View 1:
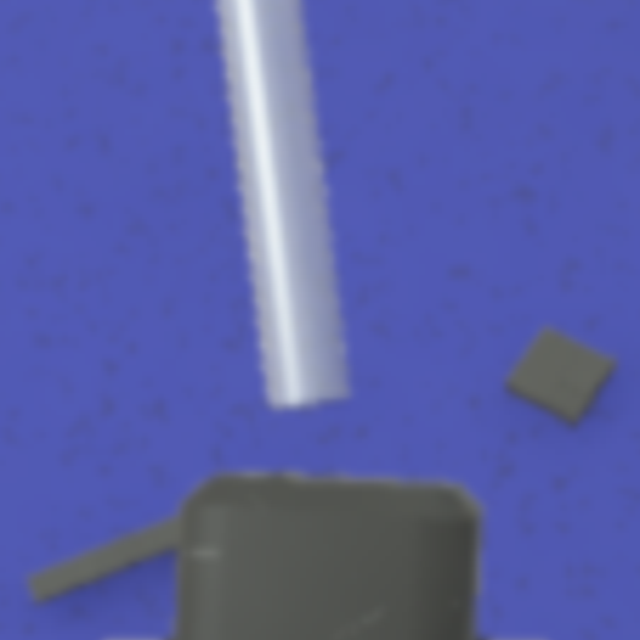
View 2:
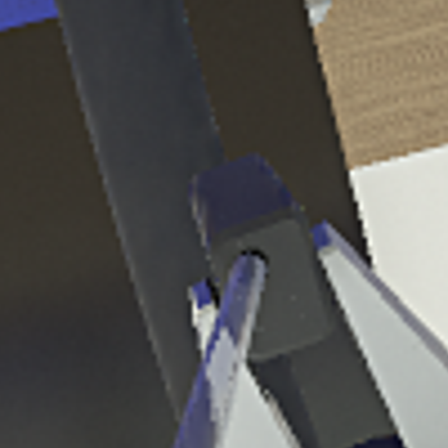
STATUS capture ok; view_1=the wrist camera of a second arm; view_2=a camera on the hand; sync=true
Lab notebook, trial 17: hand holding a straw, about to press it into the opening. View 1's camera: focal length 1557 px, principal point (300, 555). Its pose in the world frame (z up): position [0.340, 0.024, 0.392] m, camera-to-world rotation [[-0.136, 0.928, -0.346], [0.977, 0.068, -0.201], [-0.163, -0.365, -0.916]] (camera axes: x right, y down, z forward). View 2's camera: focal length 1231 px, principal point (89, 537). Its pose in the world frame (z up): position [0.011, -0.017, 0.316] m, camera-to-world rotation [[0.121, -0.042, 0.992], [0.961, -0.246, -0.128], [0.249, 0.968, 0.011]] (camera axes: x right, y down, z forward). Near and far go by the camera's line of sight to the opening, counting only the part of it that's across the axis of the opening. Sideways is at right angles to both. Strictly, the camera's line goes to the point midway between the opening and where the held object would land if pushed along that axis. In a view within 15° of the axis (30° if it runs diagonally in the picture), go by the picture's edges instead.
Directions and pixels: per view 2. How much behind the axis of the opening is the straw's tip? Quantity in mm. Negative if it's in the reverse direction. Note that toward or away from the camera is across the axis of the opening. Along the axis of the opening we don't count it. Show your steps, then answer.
View 2: tip at (248, 270), opening at (251, 266)
View 1: tip at (310, 404), opening at (315, 475)
Let g be the gap along the axis, d the offset away from view 2's camera, and s the offset to the right in view 2
s ≈ -0.8 mm
In view 2 it looks 0.5 mm out along the axis: 0.27 g + 0.96 d = 0.5
In view 1 it looks 6.2 mm out along the axis: 1.0 g - 0.02 d = 6.2
Solving: g = 6.2 mm, d = -1.2 mm
Final answer: -1.2
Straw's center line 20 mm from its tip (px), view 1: (282, 178)
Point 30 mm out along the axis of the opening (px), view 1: (334, 127)
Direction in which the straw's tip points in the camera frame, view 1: [0.12, 0.99, 0.01]
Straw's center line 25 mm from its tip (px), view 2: (239, 305)
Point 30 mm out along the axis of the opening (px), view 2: (268, 304)
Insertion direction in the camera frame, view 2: [0.01, -0.44, 0.90]
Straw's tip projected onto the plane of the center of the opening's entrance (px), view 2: (245, 263)
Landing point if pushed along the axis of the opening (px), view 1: (306, 474)
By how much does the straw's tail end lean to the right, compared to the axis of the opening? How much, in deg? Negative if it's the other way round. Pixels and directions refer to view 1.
-10
